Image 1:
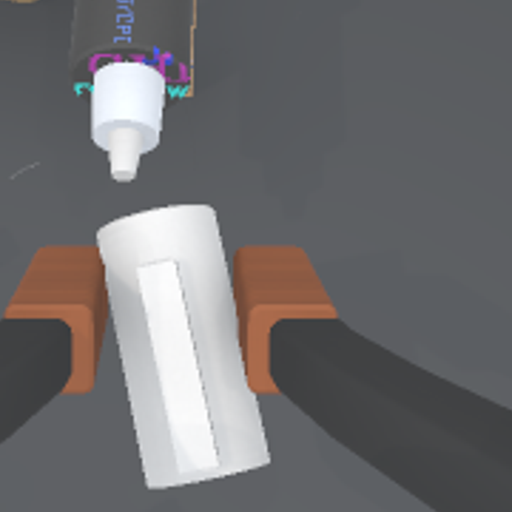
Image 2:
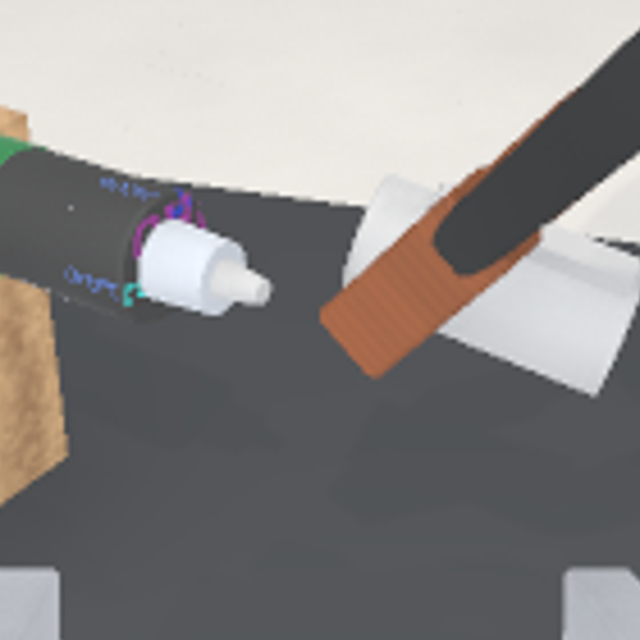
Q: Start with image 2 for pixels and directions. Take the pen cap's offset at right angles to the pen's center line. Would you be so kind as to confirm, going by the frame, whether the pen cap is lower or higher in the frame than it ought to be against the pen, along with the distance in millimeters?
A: Higher, 11 mm
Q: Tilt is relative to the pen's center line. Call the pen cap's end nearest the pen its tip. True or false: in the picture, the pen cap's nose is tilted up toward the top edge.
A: True
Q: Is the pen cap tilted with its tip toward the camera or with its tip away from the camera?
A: It's tilted 20.1° with its tip toward the camera.
